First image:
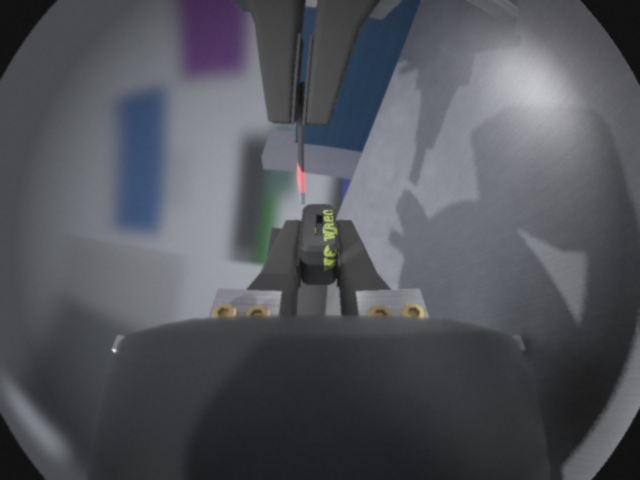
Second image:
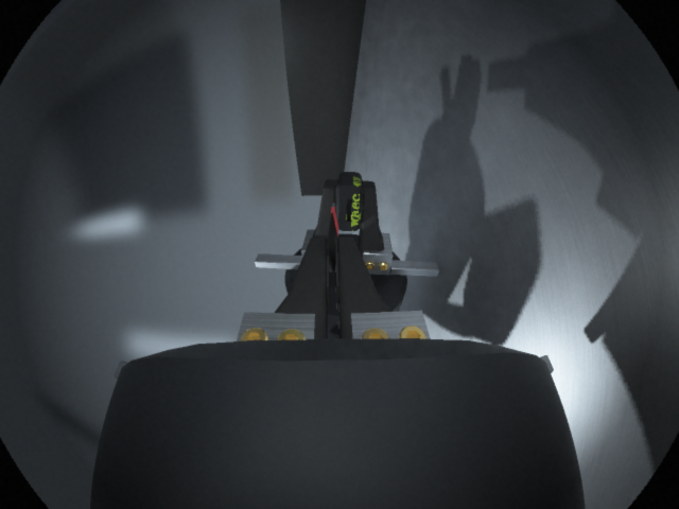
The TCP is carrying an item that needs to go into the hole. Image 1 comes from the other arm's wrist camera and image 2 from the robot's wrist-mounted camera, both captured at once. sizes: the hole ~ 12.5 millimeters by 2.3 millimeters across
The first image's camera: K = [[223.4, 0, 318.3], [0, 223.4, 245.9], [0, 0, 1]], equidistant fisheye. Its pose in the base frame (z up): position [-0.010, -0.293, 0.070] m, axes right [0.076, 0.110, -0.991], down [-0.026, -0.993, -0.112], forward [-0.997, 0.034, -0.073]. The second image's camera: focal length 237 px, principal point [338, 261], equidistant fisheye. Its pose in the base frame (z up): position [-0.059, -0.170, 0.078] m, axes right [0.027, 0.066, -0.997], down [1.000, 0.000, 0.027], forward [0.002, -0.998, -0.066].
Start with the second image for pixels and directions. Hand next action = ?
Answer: Tilt the item's rear end 3° to the far side, pivoting on its tip. Twist it 10° clockwise, as seen from its rear end. Shift the item 6 mm right and 2 mm to the far side. Then slide it straight in.

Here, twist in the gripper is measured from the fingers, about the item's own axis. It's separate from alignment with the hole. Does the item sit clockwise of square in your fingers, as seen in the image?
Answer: No

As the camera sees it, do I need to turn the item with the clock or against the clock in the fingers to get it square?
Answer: with
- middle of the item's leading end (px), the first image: [301, 197]
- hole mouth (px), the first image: [319, 223]
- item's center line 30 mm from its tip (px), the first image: [300, 101]
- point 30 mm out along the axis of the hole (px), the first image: [319, 131]
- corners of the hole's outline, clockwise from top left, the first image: [316, 213], [322, 213], [323, 234], [316, 234]
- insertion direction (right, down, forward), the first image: [0.00, 0.77, 0.63]
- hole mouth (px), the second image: [349, 210]
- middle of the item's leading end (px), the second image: [335, 214]
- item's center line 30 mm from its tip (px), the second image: [331, 252]
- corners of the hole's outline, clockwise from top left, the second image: [347, 199], [352, 199], [351, 221], [346, 221]
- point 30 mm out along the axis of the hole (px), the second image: [347, 248]
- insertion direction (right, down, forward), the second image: [0.07, -0.66, 0.75]
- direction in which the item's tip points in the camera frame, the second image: [0.04, -0.61, 0.79]
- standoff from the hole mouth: 8 mm
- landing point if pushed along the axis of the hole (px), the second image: [337, 205]
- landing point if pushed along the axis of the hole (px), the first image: [302, 219]

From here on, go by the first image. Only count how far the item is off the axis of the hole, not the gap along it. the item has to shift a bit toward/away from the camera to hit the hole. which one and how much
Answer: toward, 3 mm

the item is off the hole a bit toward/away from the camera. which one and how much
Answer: away, 3 mm
